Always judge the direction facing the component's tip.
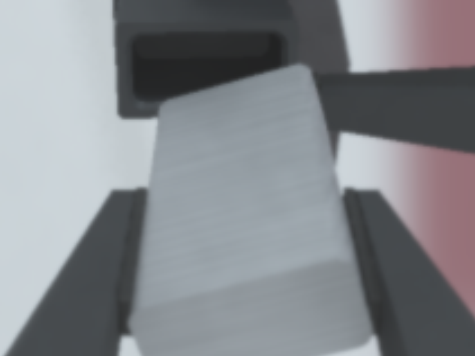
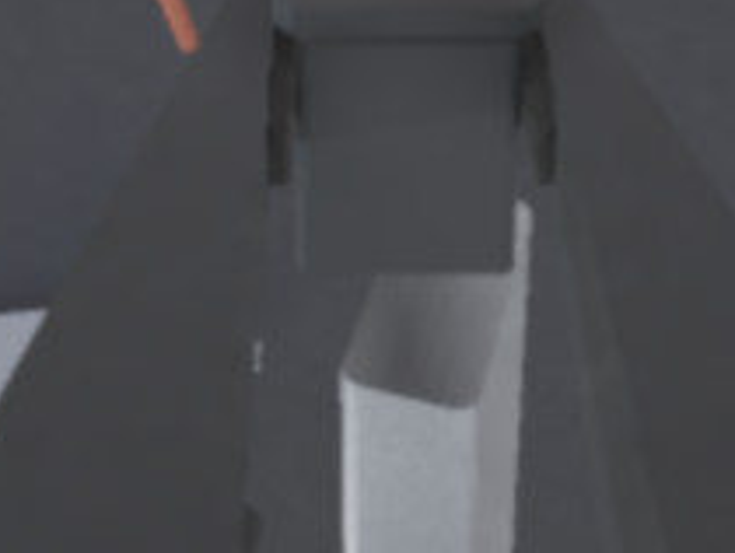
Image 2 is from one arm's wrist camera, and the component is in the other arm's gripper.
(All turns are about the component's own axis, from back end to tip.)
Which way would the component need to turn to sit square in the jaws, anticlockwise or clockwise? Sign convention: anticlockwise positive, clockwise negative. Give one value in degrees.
+17
